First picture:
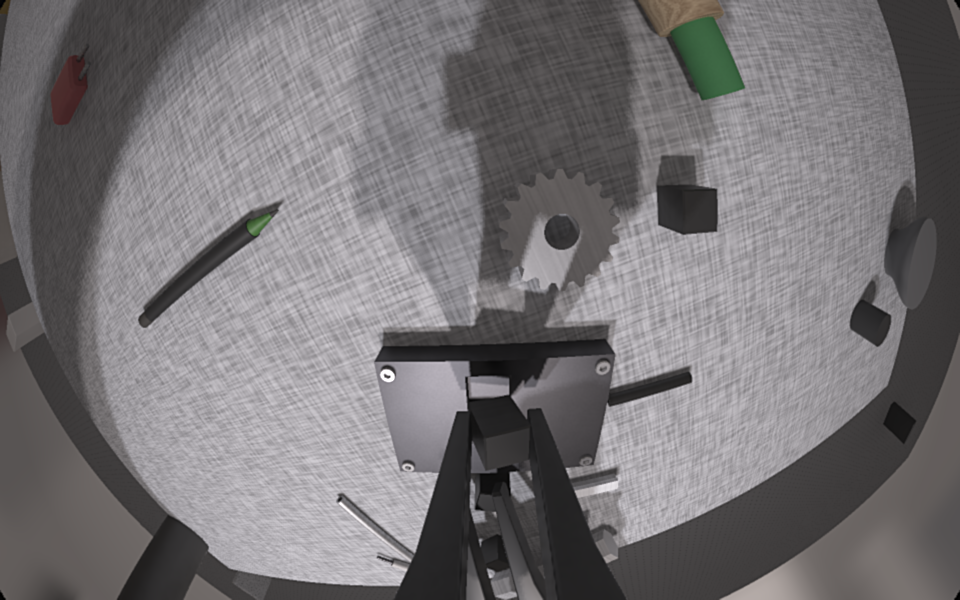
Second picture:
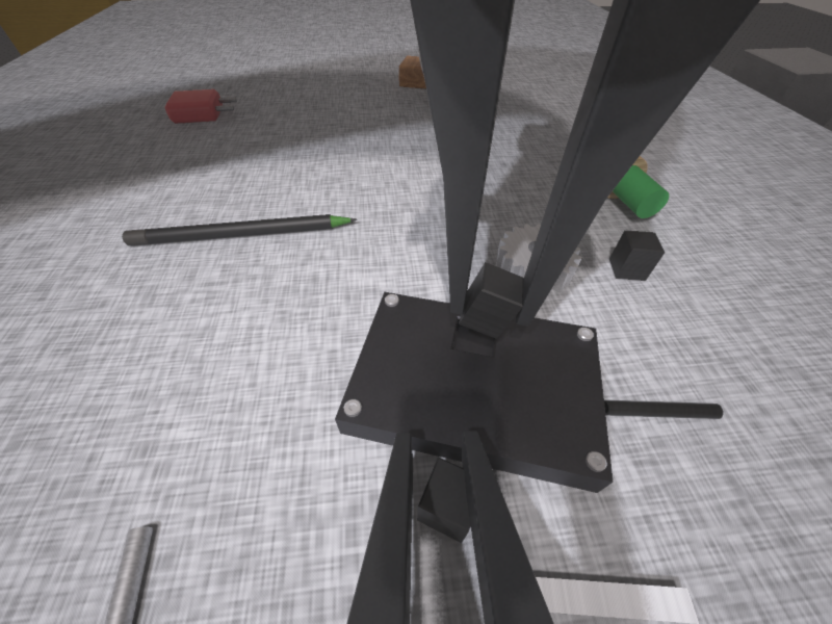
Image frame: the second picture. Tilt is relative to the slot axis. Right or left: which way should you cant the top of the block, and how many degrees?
Left, 16.5 degrees

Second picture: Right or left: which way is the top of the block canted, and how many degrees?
Right, 16.5 degrees
